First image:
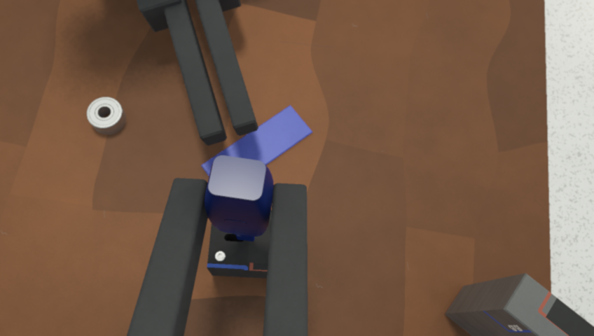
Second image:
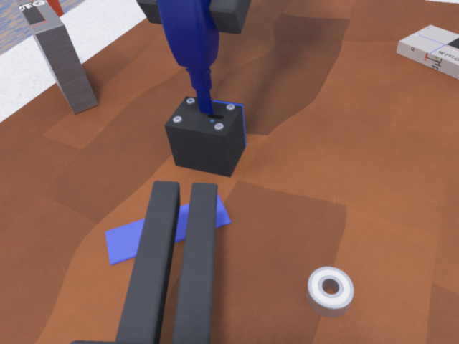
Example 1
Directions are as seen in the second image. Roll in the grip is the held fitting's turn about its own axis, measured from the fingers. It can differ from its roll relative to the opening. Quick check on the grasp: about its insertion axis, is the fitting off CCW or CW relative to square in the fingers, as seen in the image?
CW
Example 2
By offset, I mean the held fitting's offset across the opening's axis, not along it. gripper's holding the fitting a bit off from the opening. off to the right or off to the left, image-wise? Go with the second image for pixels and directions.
to the left
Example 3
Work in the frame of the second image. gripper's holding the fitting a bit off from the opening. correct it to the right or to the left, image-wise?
to the right
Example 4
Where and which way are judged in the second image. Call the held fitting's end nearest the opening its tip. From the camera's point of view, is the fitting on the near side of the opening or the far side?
The far side.
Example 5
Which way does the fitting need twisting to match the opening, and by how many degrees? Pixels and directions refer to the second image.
Counterclockwise, 5°
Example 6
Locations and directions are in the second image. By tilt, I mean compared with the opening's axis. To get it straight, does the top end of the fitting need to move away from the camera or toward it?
Away
